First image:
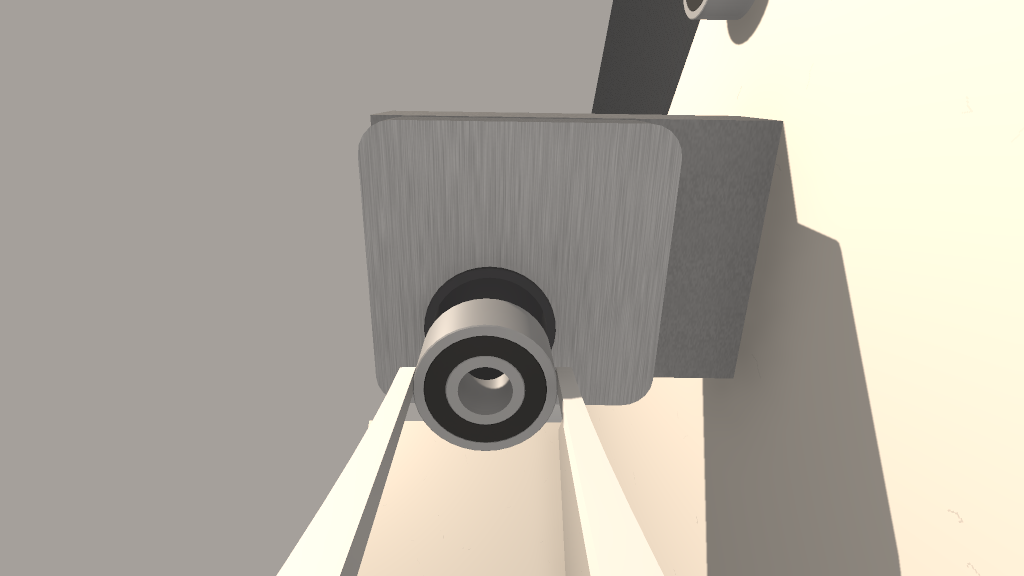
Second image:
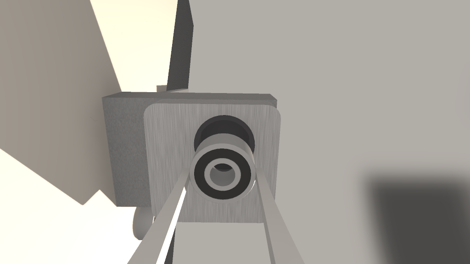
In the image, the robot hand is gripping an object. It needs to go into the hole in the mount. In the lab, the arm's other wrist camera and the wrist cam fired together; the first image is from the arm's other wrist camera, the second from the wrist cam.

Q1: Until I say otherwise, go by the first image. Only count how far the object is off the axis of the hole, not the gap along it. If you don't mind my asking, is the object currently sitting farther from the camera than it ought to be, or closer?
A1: closer
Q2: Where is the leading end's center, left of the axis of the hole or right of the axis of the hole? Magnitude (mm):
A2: 0 mm
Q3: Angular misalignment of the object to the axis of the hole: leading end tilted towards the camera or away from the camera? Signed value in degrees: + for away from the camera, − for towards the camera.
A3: 1
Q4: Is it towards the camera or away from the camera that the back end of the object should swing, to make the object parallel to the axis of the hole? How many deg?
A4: Away, 1°
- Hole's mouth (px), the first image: (489, 331)
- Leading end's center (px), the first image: (486, 358)
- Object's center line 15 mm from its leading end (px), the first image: (485, 386)
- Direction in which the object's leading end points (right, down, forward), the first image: [-0.01, -0.33, 0.94]
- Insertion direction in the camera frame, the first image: [0.00, -0.34, 0.94]
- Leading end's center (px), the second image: (223, 161)
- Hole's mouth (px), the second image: (224, 145)
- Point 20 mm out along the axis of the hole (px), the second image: (223, 156)
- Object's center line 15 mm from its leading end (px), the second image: (222, 173)
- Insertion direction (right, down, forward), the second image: [0.00, -0.27, 0.96]
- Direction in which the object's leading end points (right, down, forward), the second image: [0.01, -0.28, 0.96]
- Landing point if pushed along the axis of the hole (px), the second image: (224, 148)
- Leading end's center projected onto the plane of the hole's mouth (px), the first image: (488, 324)
